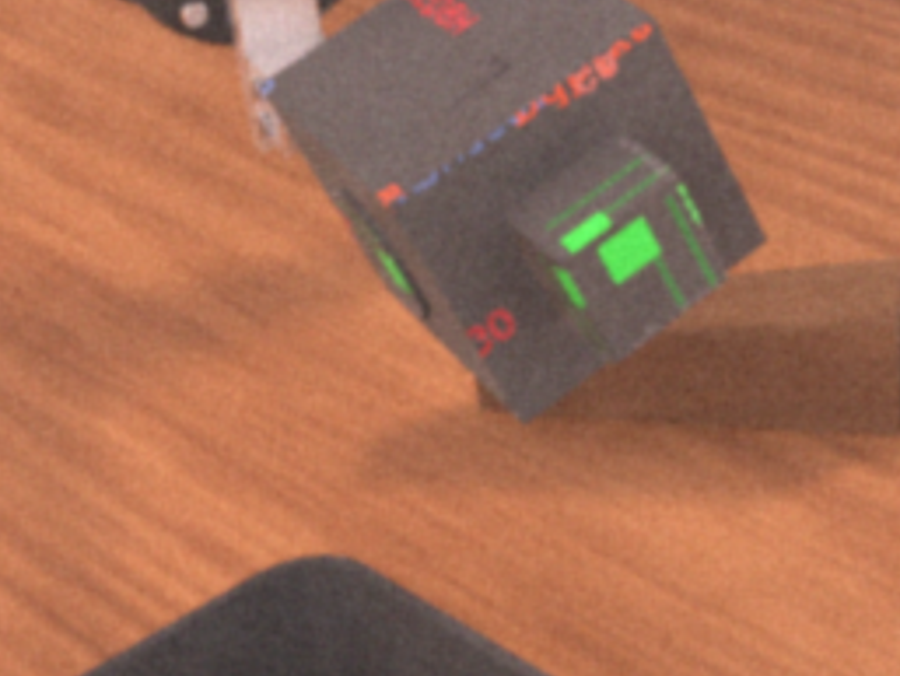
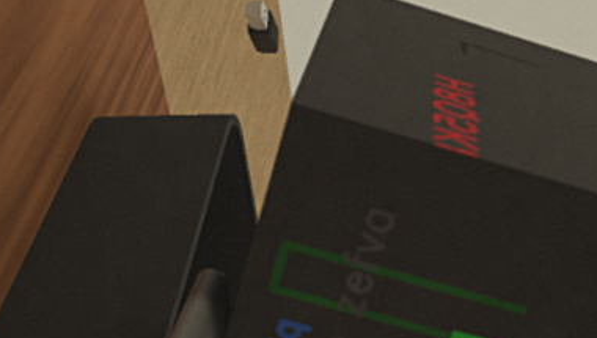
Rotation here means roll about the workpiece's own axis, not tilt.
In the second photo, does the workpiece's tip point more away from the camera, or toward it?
away
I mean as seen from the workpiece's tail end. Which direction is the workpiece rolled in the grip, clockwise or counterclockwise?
clockwise
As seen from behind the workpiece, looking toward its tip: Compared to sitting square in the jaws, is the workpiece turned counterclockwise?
no
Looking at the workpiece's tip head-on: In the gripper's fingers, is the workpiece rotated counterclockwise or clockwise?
counterclockwise
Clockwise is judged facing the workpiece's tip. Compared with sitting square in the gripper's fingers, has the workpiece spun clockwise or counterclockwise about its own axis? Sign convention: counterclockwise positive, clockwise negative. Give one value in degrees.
19.1
